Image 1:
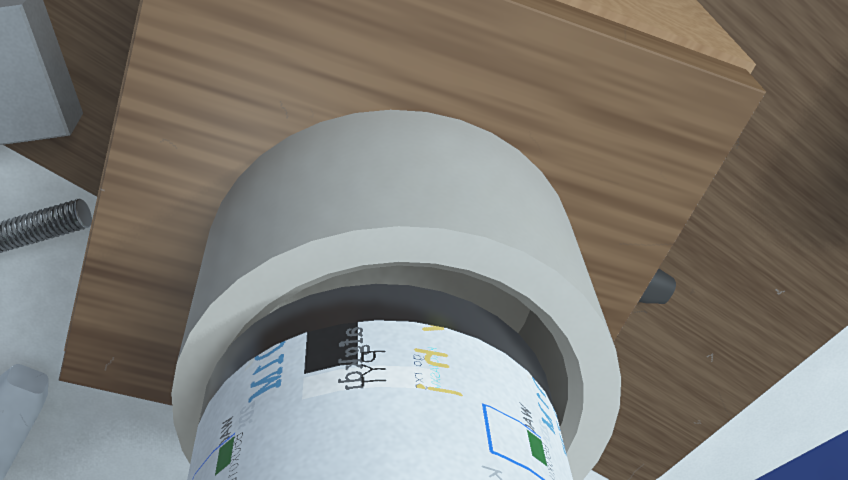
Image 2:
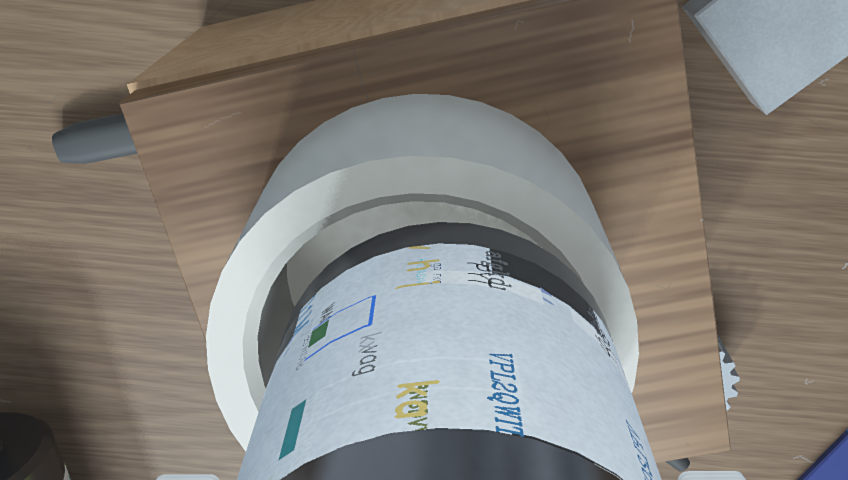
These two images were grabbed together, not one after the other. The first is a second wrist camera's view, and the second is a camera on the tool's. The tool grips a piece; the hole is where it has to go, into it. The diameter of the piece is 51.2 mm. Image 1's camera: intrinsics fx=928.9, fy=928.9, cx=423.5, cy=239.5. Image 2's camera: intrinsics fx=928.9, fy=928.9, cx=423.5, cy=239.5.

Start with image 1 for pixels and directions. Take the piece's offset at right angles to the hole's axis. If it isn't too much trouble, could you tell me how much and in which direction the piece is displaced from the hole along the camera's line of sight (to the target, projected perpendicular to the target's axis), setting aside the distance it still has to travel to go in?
2.2 mm toward the camera
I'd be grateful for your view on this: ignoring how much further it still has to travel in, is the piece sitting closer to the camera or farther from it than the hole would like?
closer
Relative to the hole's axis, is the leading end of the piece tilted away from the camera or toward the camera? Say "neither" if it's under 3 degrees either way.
neither
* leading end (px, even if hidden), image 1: (378, 415)
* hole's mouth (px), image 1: (399, 414)
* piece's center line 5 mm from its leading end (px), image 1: (379, 439)
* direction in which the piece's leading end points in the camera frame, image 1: [-0.06, -0.55, 0.84]
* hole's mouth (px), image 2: (421, 361)
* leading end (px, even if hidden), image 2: (446, 369)
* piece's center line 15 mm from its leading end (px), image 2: (447, 425)
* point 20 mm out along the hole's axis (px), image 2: (419, 436)
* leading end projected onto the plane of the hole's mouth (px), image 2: (446, 362)
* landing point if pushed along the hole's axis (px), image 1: (378, 405)
